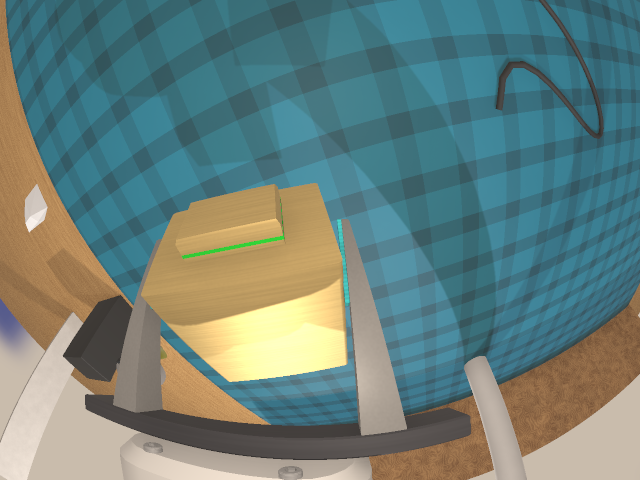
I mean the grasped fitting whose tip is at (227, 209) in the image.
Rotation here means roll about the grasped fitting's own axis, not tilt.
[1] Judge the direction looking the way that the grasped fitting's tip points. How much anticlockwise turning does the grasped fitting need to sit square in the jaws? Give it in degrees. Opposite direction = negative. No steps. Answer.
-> 8
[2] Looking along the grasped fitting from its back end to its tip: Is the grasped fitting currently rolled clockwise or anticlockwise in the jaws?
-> Clockwise
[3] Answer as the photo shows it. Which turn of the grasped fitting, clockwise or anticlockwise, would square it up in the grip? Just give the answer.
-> Clockwise
